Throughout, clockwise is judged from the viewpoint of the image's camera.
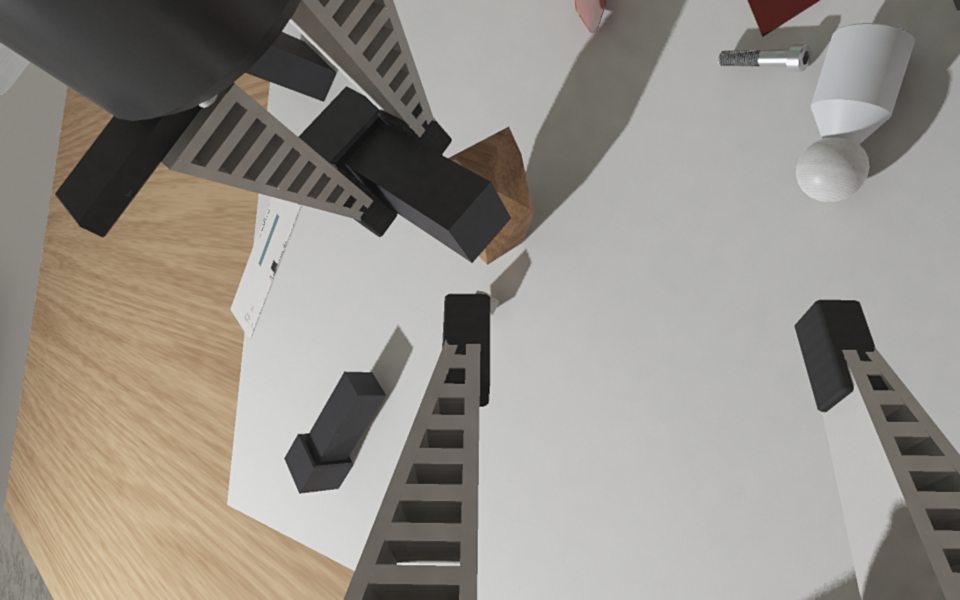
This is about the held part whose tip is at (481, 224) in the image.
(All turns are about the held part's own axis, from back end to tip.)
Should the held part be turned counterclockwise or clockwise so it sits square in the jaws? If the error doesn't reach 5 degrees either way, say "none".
counterclockwise
